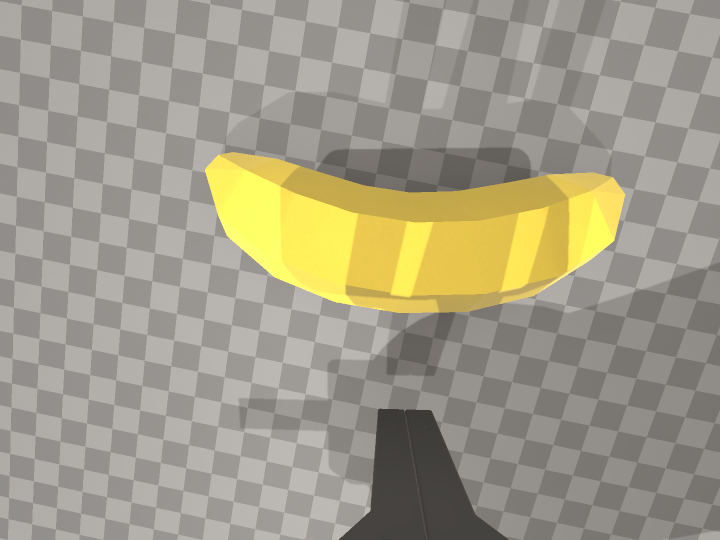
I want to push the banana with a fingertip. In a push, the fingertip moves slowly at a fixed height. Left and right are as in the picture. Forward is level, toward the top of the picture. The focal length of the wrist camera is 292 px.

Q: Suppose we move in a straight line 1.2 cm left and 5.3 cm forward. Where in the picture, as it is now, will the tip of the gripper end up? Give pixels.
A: (365, 251)

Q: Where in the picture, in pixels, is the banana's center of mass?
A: (406, 236)

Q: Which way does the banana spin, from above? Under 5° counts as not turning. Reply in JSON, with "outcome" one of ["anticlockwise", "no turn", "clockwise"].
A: {"outcome": "clockwise"}
